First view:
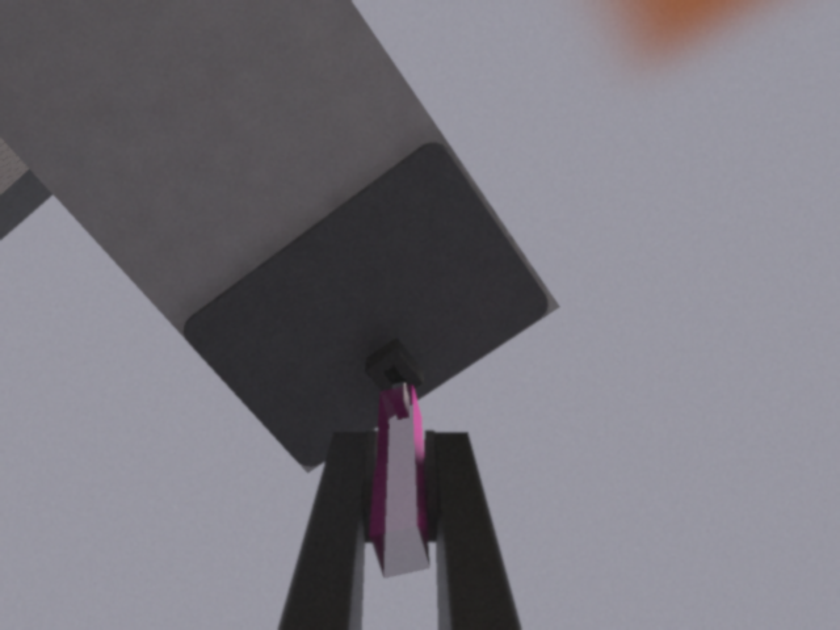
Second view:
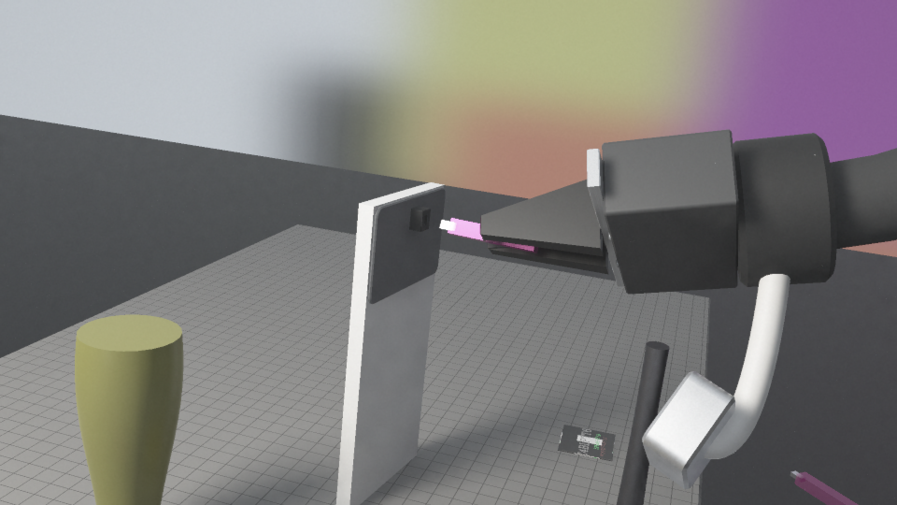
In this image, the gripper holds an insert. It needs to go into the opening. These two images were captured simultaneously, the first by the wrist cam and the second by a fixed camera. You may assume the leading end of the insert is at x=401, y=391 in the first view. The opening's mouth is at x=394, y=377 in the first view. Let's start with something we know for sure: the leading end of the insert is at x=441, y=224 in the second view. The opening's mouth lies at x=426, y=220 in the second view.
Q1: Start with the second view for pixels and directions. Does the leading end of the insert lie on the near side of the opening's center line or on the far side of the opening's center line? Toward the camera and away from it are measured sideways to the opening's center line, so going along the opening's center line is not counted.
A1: near side
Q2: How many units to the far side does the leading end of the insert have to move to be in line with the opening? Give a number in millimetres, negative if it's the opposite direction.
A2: 1.9
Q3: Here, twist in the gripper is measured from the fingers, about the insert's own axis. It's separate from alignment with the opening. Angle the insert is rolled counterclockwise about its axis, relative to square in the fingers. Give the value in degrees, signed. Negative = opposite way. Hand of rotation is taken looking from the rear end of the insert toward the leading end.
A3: 15
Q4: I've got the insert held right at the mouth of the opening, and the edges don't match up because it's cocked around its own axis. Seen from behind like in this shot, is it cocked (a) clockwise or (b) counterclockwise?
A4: a
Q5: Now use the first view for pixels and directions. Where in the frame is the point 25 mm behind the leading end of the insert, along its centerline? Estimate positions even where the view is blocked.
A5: x=400, y=446
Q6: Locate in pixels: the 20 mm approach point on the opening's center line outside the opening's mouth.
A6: x=394, y=414
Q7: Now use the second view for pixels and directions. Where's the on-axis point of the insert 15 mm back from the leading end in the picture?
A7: x=465, y=229
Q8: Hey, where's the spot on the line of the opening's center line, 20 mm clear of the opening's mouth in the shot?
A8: x=457, y=226
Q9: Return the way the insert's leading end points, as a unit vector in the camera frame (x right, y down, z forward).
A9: [-0.90, -0.20, 0.38]
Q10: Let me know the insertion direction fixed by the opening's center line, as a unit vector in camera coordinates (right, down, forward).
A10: [-0.90, -0.20, 0.39]
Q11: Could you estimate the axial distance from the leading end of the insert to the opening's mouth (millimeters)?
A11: 10.8
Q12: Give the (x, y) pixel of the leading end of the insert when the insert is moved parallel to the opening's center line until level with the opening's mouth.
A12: x=424, y=220
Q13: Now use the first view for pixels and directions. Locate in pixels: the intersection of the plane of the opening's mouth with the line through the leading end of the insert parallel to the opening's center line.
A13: x=400, y=372
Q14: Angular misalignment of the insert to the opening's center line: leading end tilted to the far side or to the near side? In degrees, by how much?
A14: 0 deg
